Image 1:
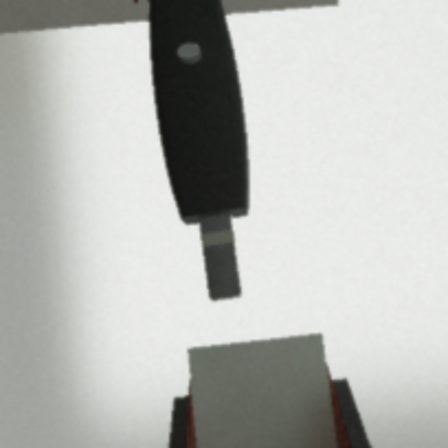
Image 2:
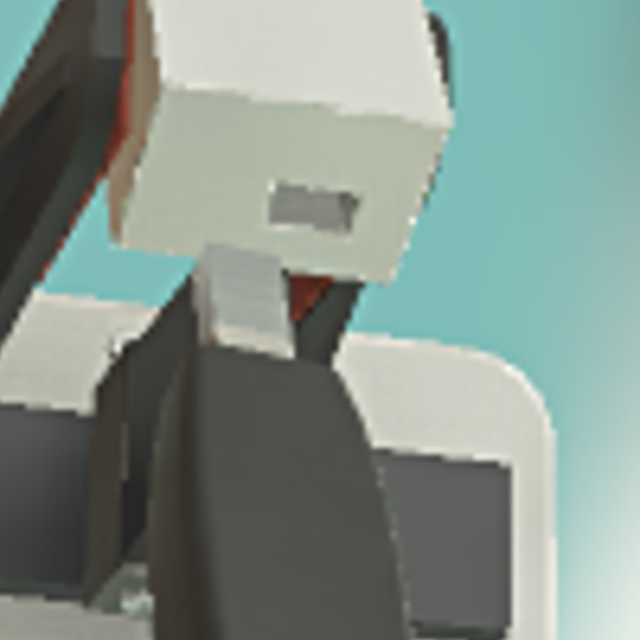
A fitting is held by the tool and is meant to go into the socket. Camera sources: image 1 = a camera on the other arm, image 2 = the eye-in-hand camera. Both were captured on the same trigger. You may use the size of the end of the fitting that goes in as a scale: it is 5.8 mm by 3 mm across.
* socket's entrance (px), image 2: (311, 210)
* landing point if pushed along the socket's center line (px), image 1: (231, 345)
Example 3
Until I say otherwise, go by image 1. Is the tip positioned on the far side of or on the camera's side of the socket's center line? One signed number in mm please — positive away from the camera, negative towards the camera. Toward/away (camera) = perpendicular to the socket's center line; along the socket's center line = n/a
0
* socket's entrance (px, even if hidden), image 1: (272, 340)
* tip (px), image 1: (226, 299)
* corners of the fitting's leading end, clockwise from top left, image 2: (209, 241), (274, 255), (262, 281), (197, 267)
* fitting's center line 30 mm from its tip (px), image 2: (271, 552)
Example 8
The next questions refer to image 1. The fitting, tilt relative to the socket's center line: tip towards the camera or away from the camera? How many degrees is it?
0°
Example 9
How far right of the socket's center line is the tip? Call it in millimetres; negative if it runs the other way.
-7
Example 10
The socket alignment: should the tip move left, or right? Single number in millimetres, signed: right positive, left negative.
7
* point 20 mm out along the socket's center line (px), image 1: (258, 225)
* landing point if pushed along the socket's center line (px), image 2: (225, 193)
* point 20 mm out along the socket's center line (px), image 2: (345, 388)
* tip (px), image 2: (236, 261)
